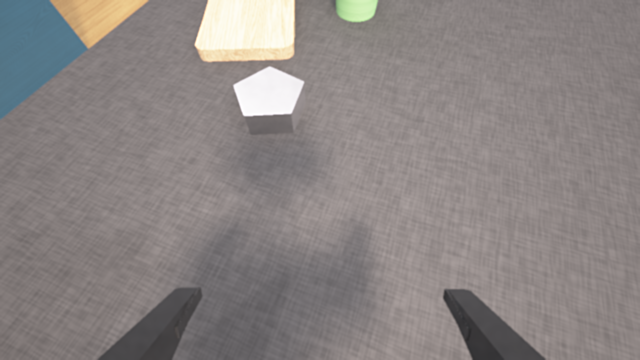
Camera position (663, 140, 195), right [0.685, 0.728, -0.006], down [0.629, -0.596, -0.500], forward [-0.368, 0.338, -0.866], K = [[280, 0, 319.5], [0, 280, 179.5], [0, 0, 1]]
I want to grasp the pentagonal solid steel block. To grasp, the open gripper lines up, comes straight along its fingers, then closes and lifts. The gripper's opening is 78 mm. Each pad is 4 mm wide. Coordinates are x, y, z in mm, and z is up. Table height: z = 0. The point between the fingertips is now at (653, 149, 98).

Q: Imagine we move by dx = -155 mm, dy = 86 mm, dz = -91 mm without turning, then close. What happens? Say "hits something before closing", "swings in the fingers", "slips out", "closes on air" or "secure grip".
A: secure grip
